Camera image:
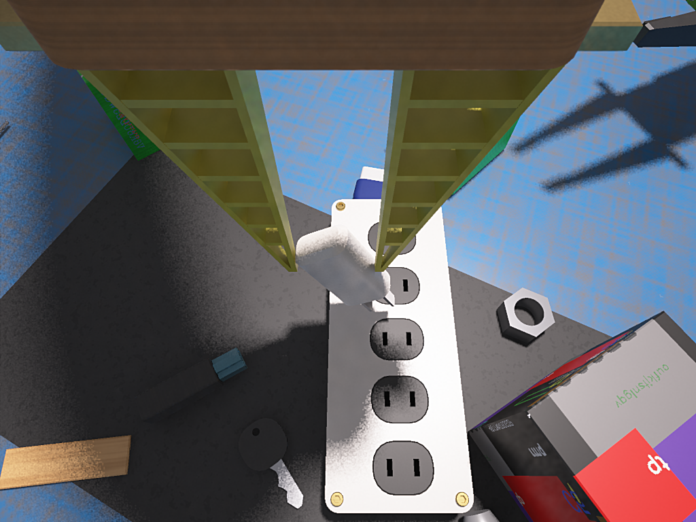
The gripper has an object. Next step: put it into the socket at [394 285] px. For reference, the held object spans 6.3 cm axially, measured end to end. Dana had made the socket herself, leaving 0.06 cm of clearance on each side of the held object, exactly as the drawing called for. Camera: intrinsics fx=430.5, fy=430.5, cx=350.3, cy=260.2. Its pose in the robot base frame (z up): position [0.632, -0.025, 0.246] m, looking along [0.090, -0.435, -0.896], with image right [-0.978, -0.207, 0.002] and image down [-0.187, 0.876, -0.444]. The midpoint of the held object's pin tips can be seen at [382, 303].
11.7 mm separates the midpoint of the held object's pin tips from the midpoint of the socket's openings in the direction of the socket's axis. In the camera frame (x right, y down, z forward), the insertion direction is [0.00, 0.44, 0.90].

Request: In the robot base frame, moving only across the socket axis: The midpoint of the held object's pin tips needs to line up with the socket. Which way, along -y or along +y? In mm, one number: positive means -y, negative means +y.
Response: 16.9
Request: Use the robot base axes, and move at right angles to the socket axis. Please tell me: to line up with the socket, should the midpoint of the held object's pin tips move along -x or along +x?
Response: -x
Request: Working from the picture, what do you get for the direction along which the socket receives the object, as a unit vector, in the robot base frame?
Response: [0.00, 0.00, -1.00]
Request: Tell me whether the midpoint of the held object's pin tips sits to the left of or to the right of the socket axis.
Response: left
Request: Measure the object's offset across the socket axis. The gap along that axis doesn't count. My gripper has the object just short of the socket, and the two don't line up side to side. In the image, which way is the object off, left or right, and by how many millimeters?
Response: Left, 4.2 mm
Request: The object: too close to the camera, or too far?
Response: Too close
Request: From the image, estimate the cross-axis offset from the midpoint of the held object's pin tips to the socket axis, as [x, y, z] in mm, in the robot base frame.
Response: [-4.6, -16.9, 0.0]
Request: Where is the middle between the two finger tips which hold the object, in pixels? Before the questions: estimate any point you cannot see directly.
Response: [336, 267]
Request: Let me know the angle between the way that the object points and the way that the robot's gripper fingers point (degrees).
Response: 30
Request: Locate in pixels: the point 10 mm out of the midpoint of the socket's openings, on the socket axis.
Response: [396, 278]
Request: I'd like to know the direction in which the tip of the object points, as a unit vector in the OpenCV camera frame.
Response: [0.49, 0.49, 0.72]
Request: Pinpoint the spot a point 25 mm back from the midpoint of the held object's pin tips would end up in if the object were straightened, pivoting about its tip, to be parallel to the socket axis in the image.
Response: [386, 285]
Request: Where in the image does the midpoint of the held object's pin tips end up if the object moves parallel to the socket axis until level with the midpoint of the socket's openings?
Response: [380, 311]
